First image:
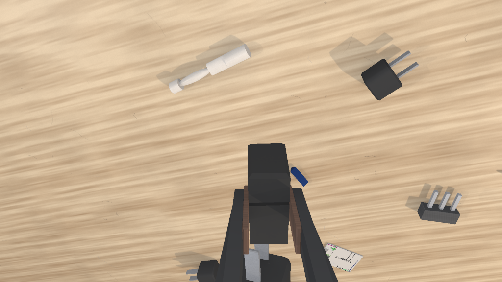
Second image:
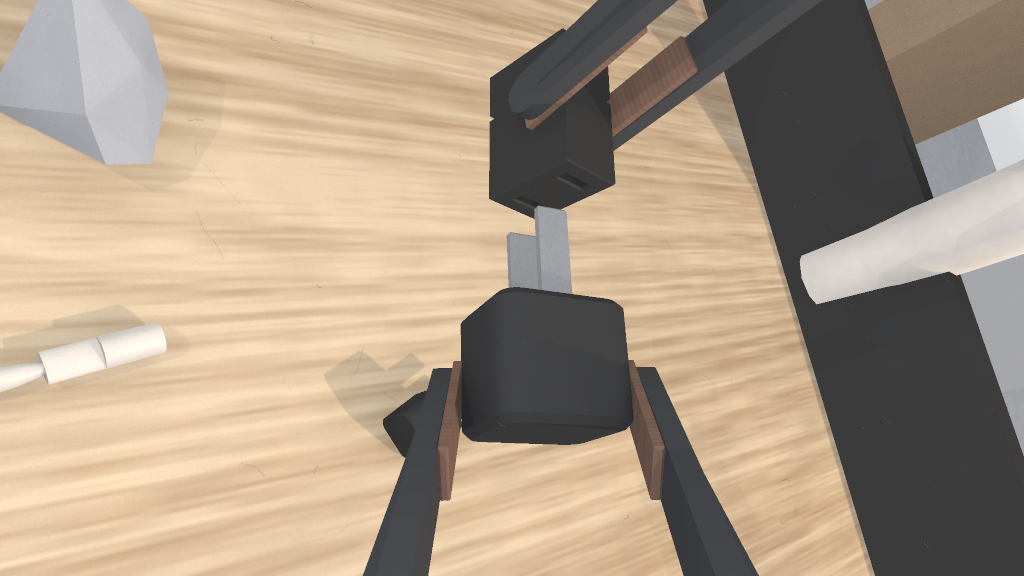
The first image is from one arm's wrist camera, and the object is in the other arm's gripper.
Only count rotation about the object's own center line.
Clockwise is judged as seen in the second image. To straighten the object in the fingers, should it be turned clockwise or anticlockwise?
anticlockwise
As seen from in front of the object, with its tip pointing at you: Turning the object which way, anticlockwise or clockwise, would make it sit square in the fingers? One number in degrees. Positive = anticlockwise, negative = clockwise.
-25.6
